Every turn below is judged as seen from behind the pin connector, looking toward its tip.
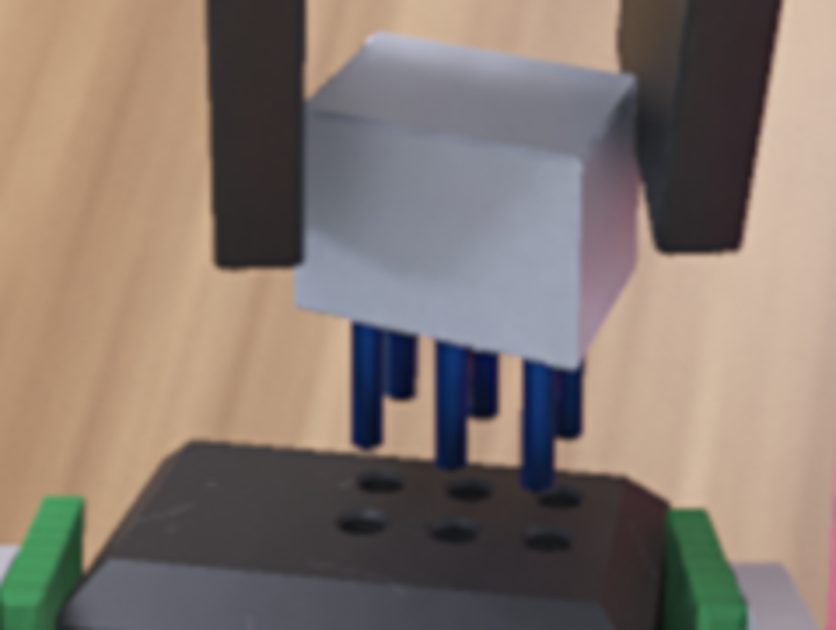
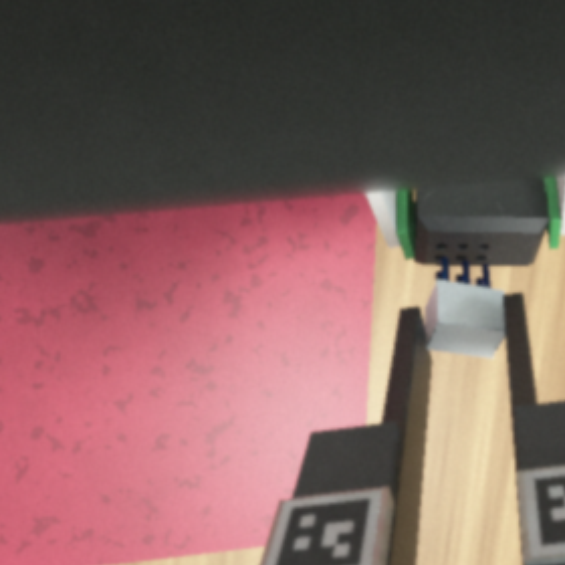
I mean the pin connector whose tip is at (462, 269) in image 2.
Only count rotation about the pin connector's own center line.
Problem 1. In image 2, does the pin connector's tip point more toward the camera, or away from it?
Away
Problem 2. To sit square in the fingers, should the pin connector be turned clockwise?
No
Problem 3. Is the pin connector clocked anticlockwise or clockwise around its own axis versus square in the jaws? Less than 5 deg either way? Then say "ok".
Clockwise
